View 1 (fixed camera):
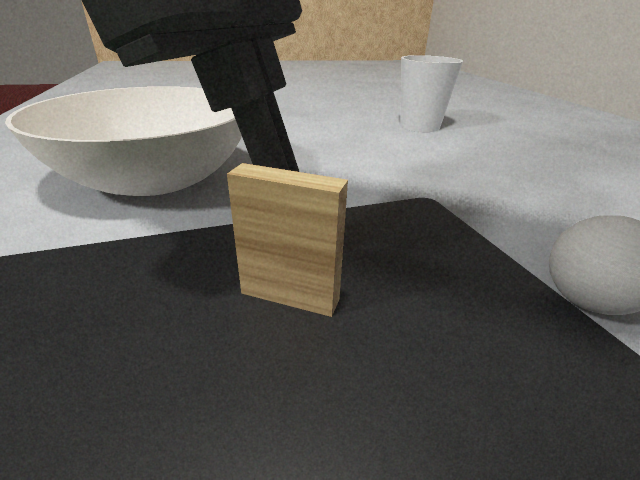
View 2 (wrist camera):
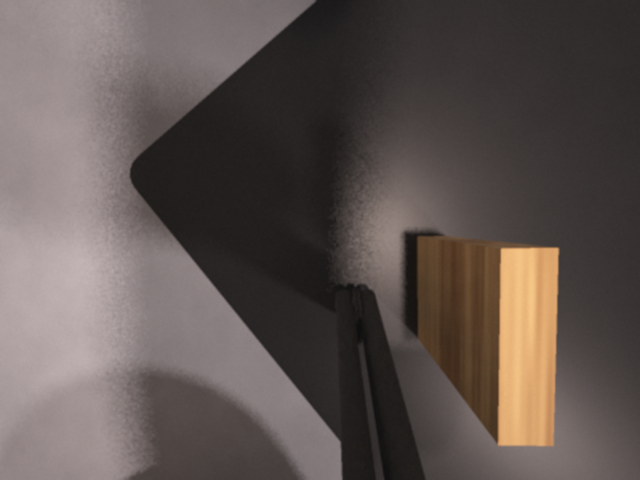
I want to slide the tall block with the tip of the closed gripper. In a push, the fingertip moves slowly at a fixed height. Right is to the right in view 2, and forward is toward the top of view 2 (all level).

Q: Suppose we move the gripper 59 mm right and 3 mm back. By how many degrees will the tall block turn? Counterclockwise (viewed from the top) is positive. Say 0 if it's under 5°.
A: 62
